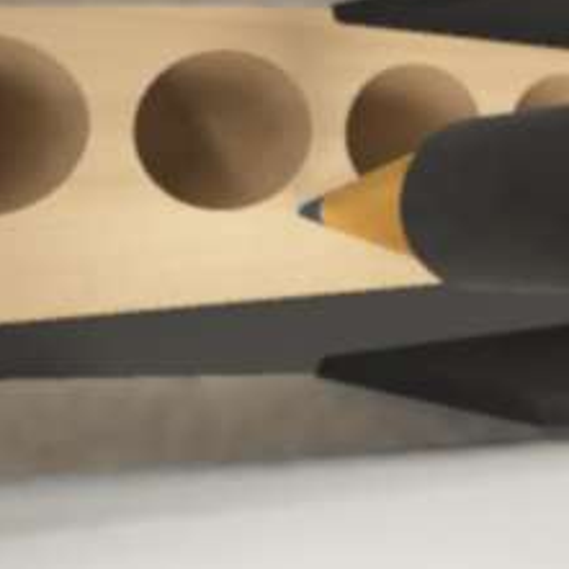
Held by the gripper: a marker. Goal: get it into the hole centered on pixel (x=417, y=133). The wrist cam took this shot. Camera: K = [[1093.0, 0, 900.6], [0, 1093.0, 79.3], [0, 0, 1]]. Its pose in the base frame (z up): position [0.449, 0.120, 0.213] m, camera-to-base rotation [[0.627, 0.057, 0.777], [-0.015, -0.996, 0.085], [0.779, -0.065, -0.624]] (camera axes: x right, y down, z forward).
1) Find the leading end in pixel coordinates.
[304, 211]
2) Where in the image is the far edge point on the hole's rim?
[482, 133]
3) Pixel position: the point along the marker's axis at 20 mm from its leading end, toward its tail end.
[384, 207]
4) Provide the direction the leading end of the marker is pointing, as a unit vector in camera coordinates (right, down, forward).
[-0.78, 0.10, 0.62]
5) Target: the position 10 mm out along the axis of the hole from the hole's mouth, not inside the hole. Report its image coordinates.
[456, 131]
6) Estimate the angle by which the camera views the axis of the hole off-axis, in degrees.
27
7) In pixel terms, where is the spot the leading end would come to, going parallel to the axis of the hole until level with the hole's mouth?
[300, 211]
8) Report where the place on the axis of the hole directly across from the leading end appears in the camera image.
[421, 133]
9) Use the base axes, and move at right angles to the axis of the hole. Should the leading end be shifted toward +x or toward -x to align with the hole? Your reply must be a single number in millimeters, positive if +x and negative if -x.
14.6
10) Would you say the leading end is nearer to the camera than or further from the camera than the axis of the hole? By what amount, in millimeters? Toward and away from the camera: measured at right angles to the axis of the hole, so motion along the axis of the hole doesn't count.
14.8 mm nearer
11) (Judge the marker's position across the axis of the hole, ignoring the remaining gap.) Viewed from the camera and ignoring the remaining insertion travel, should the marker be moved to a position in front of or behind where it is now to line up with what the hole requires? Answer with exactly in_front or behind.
behind
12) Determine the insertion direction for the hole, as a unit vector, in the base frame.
[0.00, 0.00, -1.00]
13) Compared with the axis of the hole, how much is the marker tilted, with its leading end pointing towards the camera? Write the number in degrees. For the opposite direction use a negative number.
0
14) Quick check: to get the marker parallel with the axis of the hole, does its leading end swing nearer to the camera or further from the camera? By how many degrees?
0°
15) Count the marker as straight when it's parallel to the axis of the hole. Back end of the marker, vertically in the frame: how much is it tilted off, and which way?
2°, up
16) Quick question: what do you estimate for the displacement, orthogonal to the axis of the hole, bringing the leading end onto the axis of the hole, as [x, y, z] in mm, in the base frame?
[14.6, 9.8, 0.0]
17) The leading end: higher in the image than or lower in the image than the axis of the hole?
Lower
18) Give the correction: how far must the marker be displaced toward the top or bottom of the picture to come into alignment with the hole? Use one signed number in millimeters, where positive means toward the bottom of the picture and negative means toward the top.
-9.5 mm
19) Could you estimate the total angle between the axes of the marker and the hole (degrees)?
2
